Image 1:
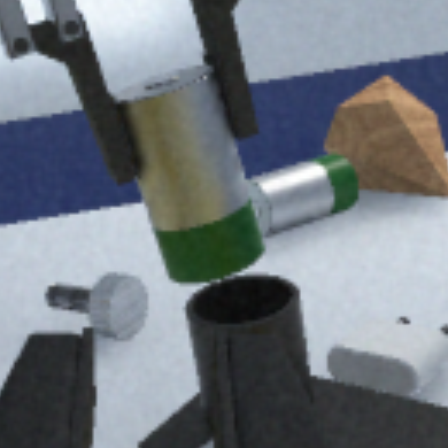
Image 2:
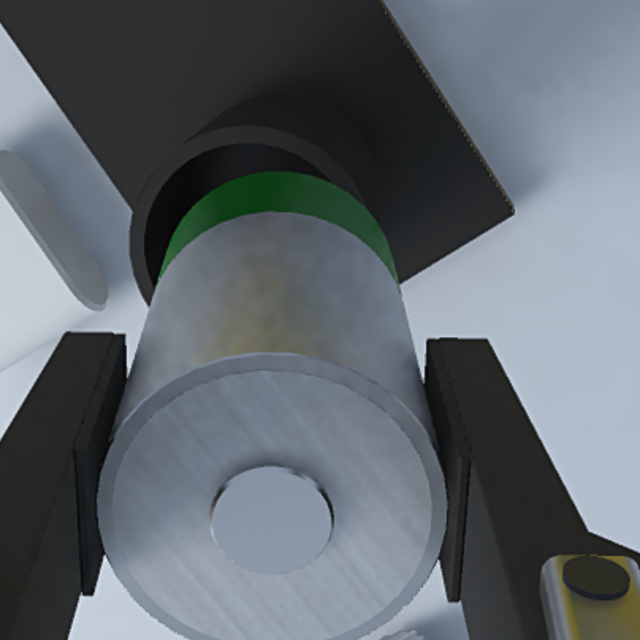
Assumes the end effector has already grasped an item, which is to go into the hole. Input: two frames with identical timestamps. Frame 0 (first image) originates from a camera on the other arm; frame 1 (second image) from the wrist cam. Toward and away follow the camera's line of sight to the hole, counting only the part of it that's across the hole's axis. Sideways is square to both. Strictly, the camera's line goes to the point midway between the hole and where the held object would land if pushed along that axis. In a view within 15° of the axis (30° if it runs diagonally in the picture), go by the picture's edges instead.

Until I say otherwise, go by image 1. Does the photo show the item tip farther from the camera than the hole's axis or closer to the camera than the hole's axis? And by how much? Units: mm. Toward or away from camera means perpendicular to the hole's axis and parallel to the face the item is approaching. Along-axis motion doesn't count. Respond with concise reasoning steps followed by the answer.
Image 1: tip at (216, 261), hole at (241, 299)
Image 2: tip at (278, 282), hole at (249, 250)
Let g be the gap along the axis, d the offset away from image 1's camera, and s the offset to the right in image 1
s ≈ -6.3 mm
In image 1 it looks 13.4 mm out along the axis: 0.89 g + 0.45 d = 13.4
In image 2 it looks 2.0 mm out along the axis: 0.28 g + 0.94 d + 0.21 s = 2.0
Solving: g = 15.6 mm, d = -1.1 mm
So: Closer, 1.1 mm
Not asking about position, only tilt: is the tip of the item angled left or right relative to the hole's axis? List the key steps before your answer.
Tip at (216, 261)
50 mm back along its center line: (172, 117)
If it were straight, that would be at (191, 114)
The difference has a component of 20.1 px left
At about 3.25 px/mm, that's 20.1 / 3.25 = 6.2 mm
Its back end leans asin(6.2 / 50) = 7° that way, so its tip points right
So: Right
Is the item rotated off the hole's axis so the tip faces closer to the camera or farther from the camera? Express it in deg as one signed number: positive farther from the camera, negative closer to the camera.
-3
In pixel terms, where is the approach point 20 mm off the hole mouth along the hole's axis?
(233, 245)
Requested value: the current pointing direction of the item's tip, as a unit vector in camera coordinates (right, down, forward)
[0.29, 0.89, 0.35]
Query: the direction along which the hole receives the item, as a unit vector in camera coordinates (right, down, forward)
[0.17, 0.89, 0.42]
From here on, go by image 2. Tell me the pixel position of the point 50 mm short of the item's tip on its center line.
(273, 456)
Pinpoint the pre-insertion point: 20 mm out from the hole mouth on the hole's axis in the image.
(229, 284)
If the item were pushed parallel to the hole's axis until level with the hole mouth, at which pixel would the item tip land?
(290, 255)
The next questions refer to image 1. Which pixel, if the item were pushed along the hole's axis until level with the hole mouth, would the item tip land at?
(223, 303)
